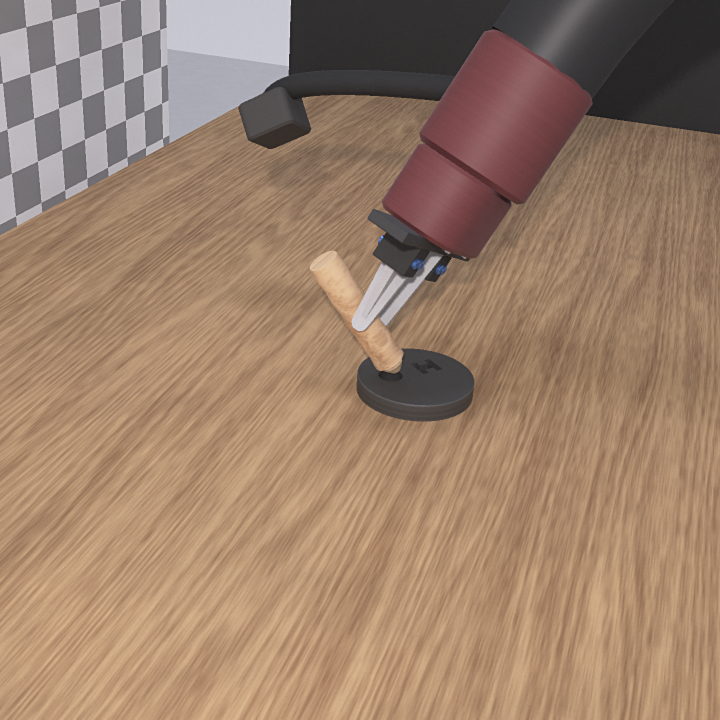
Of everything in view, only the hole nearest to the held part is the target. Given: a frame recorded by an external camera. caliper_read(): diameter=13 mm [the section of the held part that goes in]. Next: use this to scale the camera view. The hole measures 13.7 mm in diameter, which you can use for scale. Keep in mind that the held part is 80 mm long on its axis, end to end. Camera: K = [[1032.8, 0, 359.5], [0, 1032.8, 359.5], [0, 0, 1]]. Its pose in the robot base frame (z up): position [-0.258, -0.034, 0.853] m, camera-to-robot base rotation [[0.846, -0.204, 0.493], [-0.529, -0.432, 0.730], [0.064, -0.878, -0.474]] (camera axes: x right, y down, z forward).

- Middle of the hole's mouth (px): (390, 375)
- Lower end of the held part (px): (395, 369)
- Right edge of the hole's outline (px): (402, 376)
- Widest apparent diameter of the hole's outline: 24 px
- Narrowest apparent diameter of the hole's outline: 12 px
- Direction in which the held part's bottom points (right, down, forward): [0.50, 0.72, 0.48]
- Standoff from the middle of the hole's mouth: 2 mm
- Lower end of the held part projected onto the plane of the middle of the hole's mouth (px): (395, 372)
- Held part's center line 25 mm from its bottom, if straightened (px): (399, 330)

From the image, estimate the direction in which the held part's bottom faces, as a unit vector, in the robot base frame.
[0.51, -0.22, -0.83]

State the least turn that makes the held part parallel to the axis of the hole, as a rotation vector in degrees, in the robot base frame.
[13, 31, 0]

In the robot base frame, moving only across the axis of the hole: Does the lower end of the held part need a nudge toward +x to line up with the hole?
No

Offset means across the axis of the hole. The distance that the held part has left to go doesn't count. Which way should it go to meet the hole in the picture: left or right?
Left

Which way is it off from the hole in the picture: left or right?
Right

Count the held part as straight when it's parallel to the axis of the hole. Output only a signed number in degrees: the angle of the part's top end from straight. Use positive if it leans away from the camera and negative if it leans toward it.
-8

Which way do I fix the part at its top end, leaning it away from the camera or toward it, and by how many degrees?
Away from the camera, 8°

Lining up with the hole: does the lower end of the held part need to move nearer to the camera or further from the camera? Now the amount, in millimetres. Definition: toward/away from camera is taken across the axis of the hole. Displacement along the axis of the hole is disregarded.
4 mm nearer

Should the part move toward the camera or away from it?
toward

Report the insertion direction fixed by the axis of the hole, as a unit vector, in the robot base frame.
[0.00, 0.00, -1.00]
